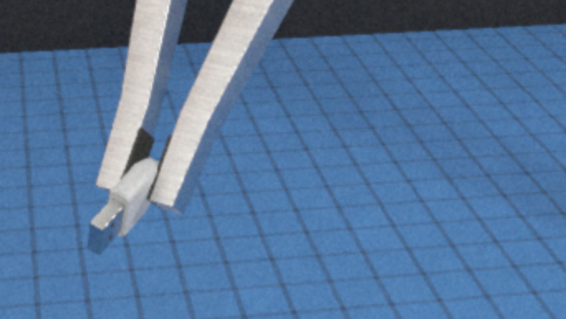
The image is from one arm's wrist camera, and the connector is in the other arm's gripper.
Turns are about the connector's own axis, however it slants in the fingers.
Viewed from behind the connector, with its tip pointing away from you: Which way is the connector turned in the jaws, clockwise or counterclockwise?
counterclockwise
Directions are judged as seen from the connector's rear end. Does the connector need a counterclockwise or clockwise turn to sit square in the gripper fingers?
clockwise
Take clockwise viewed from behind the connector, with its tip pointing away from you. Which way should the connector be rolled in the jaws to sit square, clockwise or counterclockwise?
clockwise
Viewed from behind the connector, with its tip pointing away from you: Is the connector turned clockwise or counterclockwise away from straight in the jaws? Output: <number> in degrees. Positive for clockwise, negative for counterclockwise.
-16.4
